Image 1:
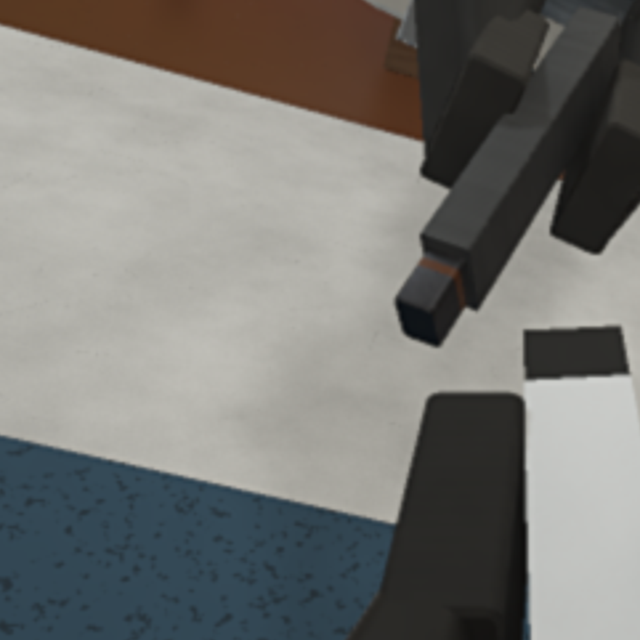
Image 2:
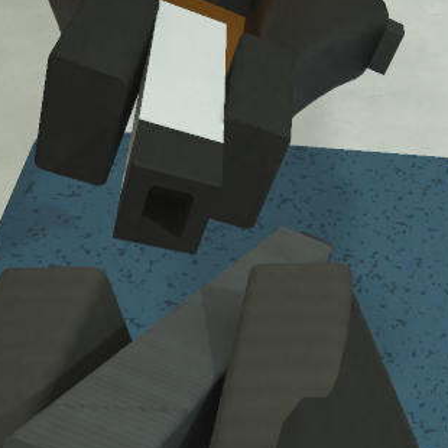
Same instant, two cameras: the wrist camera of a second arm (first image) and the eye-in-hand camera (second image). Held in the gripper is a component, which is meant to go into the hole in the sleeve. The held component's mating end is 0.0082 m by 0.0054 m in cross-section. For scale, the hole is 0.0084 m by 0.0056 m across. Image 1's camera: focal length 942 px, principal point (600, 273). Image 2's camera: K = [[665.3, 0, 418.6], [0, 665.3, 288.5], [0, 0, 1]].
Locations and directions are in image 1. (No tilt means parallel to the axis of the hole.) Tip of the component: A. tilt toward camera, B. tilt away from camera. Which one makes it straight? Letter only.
A
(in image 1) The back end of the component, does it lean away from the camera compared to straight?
No
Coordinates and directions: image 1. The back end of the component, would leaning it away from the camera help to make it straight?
Yes
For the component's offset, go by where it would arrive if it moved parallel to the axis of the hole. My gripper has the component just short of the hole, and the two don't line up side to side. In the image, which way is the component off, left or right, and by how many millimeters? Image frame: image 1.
Left, 18 mm
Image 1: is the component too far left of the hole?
yes
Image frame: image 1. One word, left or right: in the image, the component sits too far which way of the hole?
left
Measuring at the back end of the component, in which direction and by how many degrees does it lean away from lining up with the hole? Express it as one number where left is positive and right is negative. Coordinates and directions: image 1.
-25°
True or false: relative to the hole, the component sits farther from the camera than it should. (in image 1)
False
